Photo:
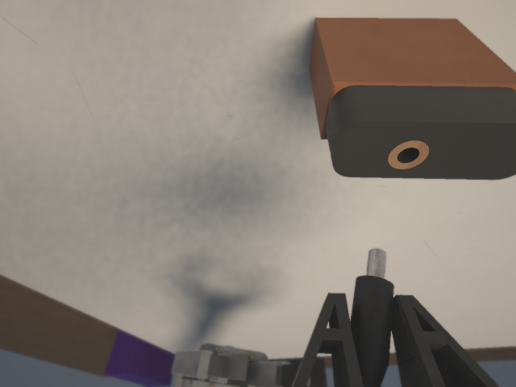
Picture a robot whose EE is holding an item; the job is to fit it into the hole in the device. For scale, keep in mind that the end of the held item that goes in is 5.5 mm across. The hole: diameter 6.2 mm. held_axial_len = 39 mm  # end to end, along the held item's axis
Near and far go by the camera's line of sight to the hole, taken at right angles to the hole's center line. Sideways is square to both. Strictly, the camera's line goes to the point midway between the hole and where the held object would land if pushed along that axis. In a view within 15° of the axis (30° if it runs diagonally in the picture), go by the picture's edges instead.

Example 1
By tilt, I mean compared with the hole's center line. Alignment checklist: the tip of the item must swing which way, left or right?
left

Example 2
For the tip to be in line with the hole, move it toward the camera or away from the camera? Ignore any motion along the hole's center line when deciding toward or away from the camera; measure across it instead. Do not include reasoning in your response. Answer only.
Toward

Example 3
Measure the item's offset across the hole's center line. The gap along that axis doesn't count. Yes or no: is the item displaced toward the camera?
No

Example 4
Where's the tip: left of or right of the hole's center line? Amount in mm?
Left, 17.1 mm

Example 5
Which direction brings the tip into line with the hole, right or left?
Right
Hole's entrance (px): (408, 155)
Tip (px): (377, 250)
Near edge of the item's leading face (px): (376, 247)
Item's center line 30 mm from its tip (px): (367, 348)
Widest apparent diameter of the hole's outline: 23 px
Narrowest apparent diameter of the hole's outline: 14 px
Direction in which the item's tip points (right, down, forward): [0.30, -0.81, 0.50]
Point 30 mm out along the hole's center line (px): (446, 242)
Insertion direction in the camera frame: [0.03, -0.75, 0.66]
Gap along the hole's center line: 16.9 mm
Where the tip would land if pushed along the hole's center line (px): (367, 209)
